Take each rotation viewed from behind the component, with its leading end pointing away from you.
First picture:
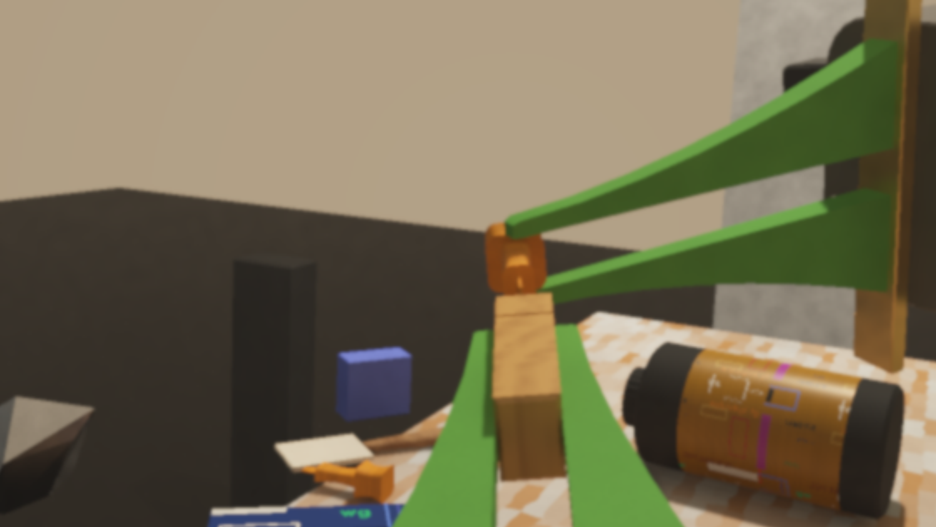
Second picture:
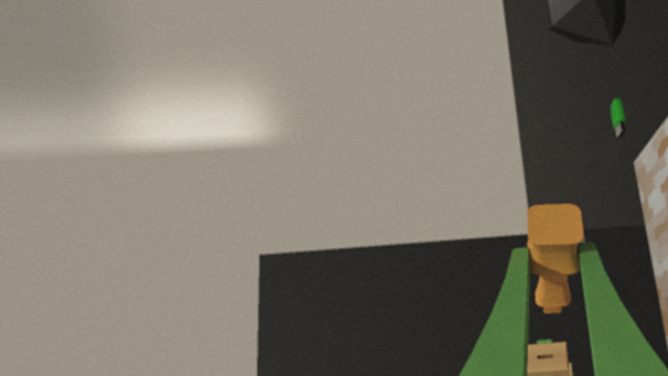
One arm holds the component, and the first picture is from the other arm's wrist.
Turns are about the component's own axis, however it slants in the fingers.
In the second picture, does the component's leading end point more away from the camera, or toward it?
away
